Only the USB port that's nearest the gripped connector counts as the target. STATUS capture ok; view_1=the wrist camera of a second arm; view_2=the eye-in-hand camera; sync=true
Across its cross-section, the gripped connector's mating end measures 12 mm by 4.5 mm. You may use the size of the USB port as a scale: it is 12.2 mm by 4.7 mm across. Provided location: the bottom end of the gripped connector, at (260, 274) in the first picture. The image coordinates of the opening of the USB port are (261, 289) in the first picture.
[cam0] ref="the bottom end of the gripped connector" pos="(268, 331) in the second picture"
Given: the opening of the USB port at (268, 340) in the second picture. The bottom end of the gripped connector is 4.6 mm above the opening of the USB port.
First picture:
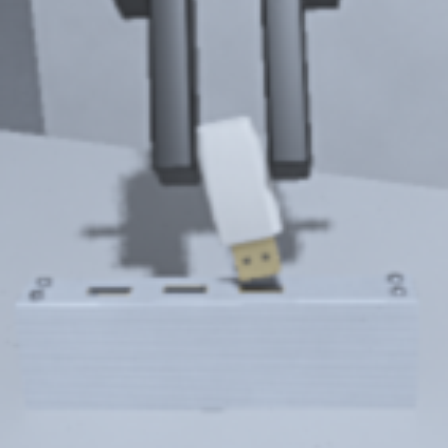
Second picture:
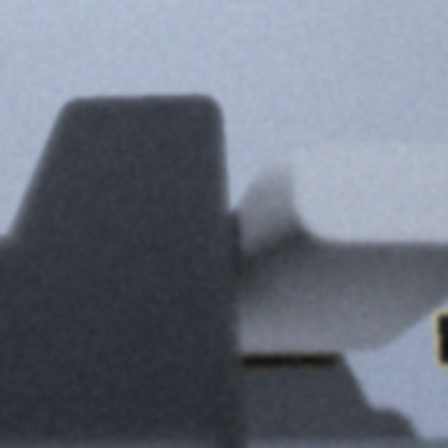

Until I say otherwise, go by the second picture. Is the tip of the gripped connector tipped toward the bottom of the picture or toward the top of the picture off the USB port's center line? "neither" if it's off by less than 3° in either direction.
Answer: neither

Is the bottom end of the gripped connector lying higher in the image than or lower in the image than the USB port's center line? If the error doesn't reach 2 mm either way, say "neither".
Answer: neither

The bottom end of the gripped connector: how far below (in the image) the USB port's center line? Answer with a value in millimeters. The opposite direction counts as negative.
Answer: 0

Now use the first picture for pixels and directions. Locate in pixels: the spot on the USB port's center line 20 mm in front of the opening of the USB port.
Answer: (259, 223)

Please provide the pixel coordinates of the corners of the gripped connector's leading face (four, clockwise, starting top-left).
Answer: (240, 275), (281, 266), (281, 273), (239, 281)

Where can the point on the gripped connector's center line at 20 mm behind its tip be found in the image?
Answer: (244, 209)

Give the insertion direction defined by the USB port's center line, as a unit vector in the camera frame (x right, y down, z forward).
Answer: [0.03, 0.94, 0.35]

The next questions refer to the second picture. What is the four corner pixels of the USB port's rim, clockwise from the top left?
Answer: (202, 315), (334, 314), (335, 365), (202, 366)

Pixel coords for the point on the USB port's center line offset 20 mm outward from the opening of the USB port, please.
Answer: (268, 296)

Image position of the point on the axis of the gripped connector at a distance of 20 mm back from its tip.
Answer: (317, 280)

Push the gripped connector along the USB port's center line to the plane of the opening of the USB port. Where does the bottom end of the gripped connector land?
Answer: (268, 340)

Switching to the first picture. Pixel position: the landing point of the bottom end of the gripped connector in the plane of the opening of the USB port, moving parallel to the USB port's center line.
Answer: (261, 289)
